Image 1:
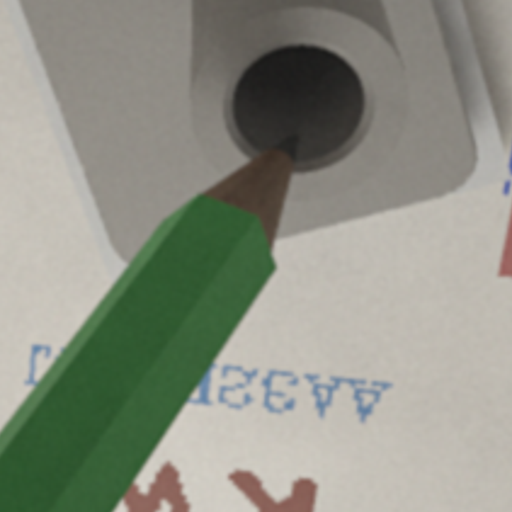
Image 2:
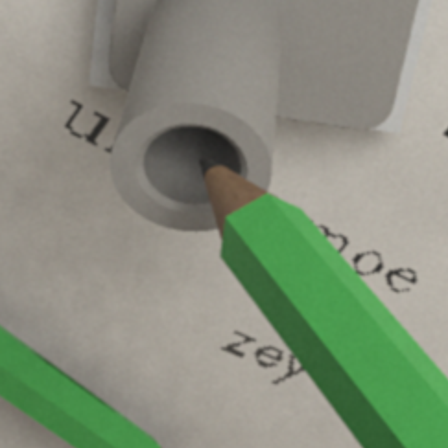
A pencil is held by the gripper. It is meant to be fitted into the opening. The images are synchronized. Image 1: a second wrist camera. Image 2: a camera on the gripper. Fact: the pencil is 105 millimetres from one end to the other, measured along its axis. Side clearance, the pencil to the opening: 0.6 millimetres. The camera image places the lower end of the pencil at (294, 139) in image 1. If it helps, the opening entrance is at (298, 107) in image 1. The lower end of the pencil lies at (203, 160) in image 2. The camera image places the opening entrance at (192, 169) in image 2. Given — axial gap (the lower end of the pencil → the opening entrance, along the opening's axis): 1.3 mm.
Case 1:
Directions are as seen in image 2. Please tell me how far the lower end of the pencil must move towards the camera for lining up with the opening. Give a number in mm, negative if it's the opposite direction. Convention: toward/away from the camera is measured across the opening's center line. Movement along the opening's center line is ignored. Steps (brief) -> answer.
Image 2: leading end at (203, 160), opening at (192, 169)
Image 1: leading end at (294, 139), opening at (298, 107)
Let g be the gap along the axis, d the offset away from image 2's camera, and s the offset to the right in image 2
s ≈ 1.1 mm
In image 2 it looks -1.4 mm out along the axis: 0.54 g + 0.84 d - 0.01 s = -1.4
In image 1 it looks 2.9 mm out along the axis: 0.36 g - 0.92 d + 0.13 s = 2.9
Solving: g = 1.3 mm, d = -2.5 mm
So: -2.5
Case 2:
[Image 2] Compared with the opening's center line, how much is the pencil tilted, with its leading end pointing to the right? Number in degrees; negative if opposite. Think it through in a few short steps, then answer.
Leading end at (203, 160)
50 mm back along its center line: (395, 399)
If it were straight, that would be at (155, 445)
The difference has a component of 232.4 px to the right
At about 10.79 px/mm, that's 232.4 / 10.79 = 21.5 mm
Its tail end leans asin(21.5 / 50) = 25° that way, so its leading end points to the left
So: -25
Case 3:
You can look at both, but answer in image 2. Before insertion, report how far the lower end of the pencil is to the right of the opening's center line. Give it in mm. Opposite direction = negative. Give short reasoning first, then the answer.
Leading end at (203, 160), opening at (192, 169)
Gap along the axis ≈ 1.3 mm
Pushed straight in, it lands at (203, 154)
Its miss has a component of 9.0 px to the right
Scale that way ≈ 8.38 px/mm
Offset = 9.0 / 8.38 = 1.1 mm
So: 1.1
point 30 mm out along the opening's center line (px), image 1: (318, 246)
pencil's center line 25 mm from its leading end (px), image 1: (183, 293)
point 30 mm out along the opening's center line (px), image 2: (165, 318)
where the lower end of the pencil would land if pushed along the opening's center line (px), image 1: (293, 133)
